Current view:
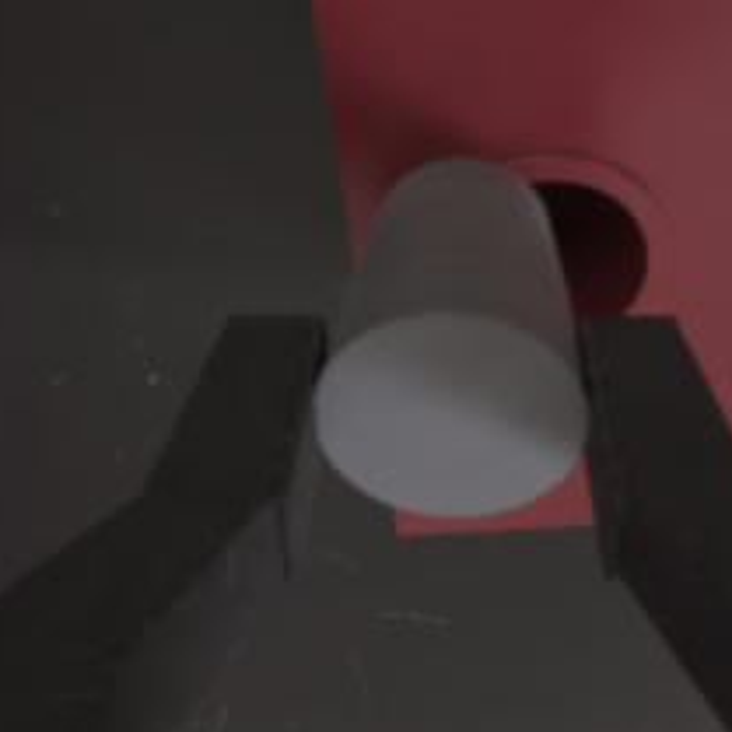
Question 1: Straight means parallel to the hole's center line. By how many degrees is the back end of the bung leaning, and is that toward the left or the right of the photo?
3°, toward the left.
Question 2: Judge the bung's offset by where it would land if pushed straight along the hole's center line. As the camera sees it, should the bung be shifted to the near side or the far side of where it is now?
the far side
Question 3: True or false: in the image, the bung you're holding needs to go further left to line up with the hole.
False
